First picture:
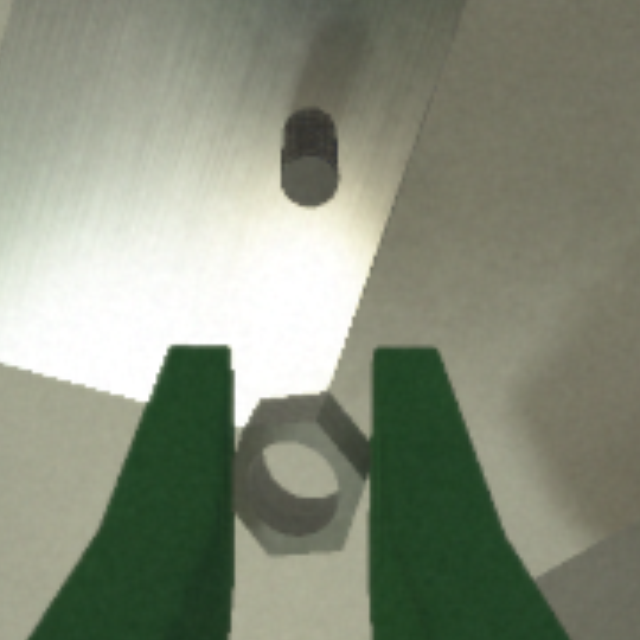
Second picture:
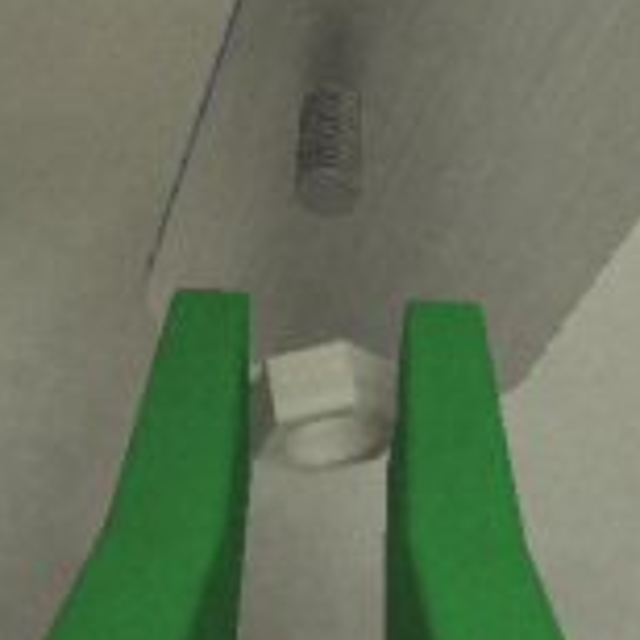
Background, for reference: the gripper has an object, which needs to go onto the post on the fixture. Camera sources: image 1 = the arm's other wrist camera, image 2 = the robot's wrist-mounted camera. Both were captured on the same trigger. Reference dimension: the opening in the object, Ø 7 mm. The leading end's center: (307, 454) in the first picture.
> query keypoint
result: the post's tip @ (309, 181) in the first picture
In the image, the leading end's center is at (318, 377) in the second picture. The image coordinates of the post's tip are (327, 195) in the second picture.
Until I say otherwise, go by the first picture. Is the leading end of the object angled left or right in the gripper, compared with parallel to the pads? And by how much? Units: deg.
12 degrees right
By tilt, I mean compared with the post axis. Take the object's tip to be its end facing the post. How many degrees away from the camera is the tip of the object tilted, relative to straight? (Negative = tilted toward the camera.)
11°
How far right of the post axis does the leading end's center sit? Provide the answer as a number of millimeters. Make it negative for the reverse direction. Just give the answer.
0
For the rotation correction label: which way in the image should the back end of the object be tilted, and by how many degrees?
Right, 12°
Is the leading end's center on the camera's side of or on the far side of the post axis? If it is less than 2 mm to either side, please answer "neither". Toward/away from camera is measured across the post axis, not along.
Far side
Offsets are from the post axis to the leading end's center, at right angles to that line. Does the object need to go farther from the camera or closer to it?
Closer to the camera, by 9 mm.
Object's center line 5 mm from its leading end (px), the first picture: (292, 488)
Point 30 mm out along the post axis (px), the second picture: (312, 472)
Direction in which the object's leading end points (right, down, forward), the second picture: [-0.17, -0.87, 0.46]
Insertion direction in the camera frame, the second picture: [0.04, -0.78, 0.63]
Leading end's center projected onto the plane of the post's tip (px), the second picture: (332, 117)
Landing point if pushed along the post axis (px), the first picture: (307, 263)
